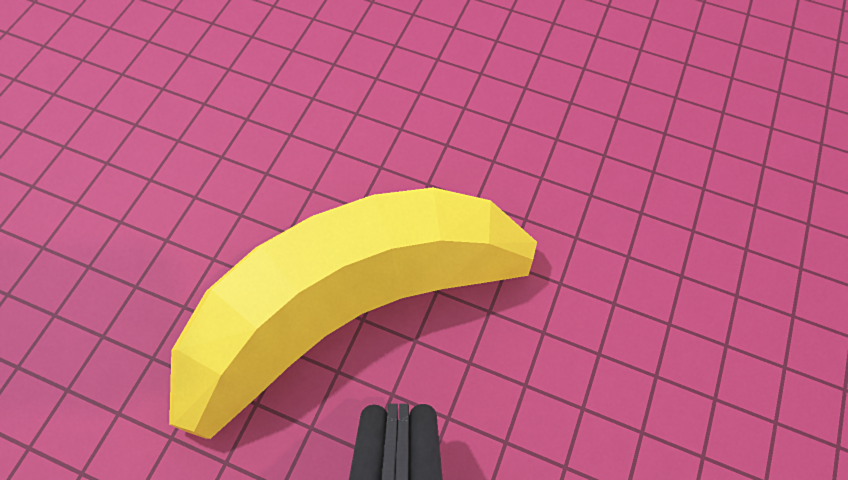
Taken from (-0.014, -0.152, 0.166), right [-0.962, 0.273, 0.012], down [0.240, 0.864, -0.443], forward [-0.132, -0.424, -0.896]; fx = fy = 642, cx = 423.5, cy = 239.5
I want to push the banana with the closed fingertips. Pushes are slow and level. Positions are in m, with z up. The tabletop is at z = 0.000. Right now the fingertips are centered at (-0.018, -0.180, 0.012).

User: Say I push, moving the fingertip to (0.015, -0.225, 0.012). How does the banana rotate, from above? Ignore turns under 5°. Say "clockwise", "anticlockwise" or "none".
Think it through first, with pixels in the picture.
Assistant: The push goes from (398, 421) to (231, 286).
In the picture, it goes mostly left.
The center of mass is at (343, 278).
The push's line passes below the center of mass.
Pushing left, below the center of mass, turns it clockwise.
Answer: clockwise
